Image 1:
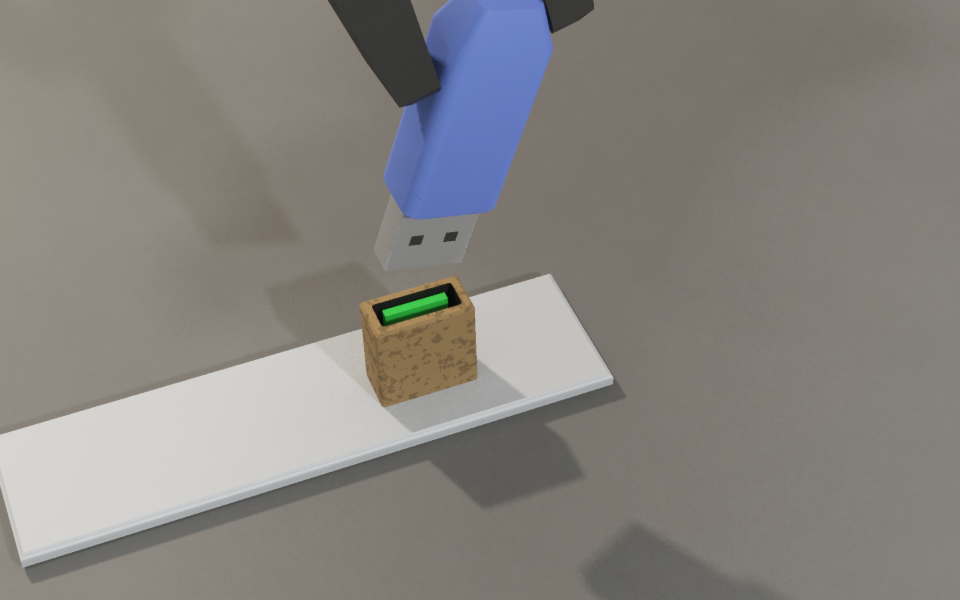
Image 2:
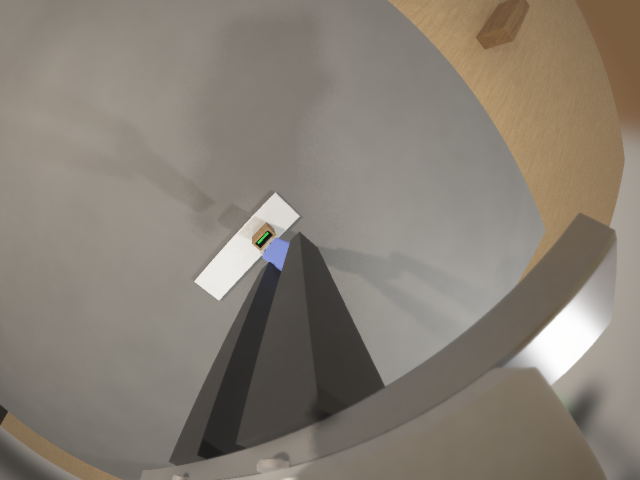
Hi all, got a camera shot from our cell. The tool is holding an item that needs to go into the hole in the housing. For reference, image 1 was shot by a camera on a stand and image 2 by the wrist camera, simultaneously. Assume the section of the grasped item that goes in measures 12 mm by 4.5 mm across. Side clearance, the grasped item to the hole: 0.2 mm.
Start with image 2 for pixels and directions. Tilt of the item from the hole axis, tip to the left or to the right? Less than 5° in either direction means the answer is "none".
left
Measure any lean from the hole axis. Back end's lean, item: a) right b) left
a
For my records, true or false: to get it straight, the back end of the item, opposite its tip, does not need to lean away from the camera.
False
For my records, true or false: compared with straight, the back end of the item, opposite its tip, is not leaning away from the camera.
True
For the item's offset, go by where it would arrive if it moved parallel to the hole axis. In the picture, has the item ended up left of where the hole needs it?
No
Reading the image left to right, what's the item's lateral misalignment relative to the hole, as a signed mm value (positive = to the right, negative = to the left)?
+1.3 mm
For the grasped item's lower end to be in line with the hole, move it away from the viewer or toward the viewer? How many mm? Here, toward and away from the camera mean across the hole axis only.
toward, 2.1 mm
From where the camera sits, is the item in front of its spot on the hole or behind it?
behind
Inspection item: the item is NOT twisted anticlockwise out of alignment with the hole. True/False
False
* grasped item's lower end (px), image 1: (417, 256)
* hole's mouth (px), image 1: (416, 304)
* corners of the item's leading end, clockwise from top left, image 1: (372, 249), (449, 241), (461, 263), (384, 272)
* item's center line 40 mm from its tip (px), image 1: (494, 29)
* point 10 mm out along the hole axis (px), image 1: (413, 254)
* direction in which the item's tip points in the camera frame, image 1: [-0.26, 0.69, 0.67]
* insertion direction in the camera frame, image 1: [0.03, 0.71, 0.70]
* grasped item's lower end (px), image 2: (267, 247)
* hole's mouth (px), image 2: (264, 239)
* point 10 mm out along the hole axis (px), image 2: (264, 243)
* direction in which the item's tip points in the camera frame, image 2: [-0.50, -0.14, 0.86]
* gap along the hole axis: 11.7 mm
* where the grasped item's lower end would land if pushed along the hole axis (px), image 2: (266, 241)
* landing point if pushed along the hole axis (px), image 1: (421, 315)
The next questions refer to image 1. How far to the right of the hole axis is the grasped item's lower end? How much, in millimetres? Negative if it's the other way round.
0.5
